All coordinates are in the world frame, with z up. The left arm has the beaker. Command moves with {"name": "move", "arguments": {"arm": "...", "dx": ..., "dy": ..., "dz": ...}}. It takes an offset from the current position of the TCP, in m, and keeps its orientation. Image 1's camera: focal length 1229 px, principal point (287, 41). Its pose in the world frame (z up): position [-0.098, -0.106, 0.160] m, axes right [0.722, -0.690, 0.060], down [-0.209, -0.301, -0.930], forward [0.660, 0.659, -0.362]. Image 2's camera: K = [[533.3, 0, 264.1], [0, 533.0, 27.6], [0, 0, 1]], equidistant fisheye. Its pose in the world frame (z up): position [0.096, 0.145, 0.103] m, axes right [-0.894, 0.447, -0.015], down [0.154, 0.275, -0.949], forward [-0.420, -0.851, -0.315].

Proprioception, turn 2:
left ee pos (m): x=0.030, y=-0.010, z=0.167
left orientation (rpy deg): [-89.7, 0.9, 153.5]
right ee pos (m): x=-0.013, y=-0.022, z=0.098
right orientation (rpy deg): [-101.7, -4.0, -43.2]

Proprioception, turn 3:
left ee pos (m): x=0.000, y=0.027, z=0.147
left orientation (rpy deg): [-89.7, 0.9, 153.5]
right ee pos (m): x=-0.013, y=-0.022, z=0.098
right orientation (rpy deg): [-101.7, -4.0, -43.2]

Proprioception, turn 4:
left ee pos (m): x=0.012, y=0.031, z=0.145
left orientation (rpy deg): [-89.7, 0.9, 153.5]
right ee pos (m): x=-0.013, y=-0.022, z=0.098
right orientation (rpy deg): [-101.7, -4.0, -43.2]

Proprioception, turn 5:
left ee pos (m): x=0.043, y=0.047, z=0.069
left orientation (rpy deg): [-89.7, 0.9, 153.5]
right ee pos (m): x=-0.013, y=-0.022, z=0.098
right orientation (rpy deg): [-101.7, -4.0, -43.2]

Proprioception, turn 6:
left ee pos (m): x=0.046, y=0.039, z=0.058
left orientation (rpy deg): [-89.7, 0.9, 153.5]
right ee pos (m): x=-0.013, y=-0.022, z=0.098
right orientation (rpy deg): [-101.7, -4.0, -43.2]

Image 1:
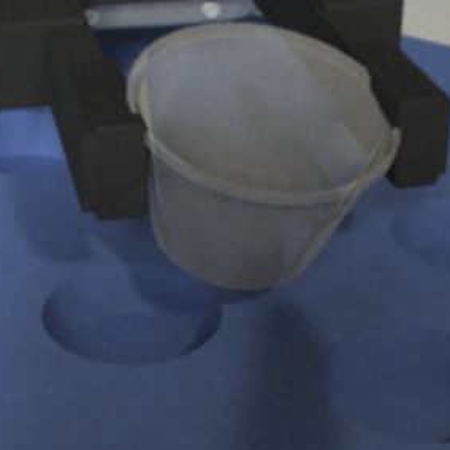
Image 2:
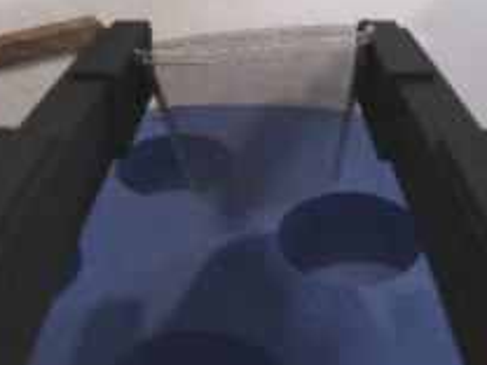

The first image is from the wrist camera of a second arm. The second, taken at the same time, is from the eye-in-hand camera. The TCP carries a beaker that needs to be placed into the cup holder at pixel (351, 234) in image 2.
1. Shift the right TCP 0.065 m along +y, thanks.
{"name": "move", "arguments": {"arm": "right", "dx": 0.000, "dy": 0.065, "dz": 0.000}}

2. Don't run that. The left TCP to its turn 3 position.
{"name": "move", "arguments": {"arm": "left", "dx": -0.046, "dy": -0.012, "dz": 0.089}}

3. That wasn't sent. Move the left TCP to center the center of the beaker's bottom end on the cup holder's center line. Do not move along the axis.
{"name": "move", "arguments": {"arm": "left", "dx": -0.018, "dy": 0.010, "dz": 0.000}}
